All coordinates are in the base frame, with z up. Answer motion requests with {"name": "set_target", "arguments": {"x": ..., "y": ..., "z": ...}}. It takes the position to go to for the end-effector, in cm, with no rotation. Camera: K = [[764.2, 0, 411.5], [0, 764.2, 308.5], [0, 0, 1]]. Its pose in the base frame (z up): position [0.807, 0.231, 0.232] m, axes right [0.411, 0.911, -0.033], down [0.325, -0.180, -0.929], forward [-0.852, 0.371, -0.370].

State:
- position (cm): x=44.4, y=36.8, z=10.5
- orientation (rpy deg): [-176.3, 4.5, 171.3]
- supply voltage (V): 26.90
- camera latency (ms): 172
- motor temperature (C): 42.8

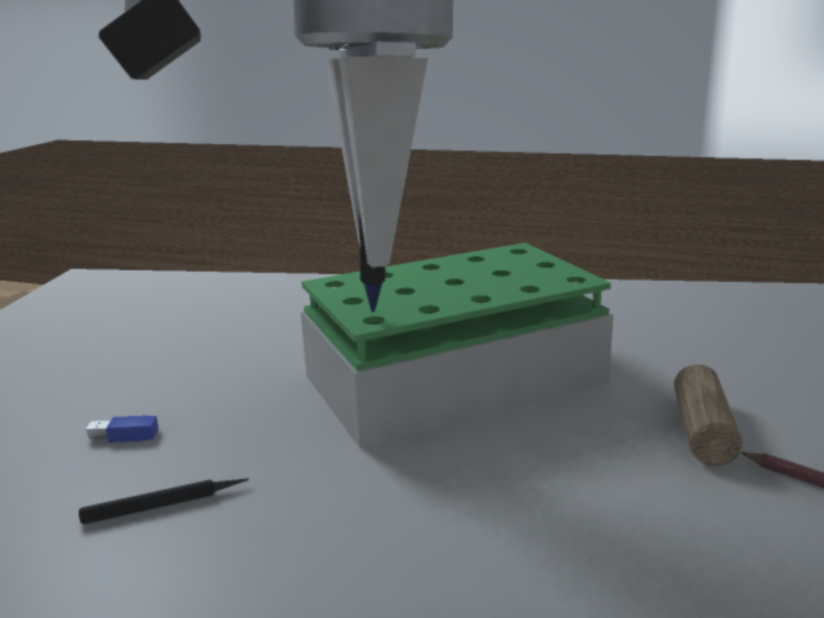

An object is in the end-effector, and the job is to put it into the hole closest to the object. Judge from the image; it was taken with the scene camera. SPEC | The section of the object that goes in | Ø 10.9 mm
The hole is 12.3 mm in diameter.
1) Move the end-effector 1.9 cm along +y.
{"name": "set_target", "arguments": {"x": 44.4, "y": 38.7, "z": 10.5}}
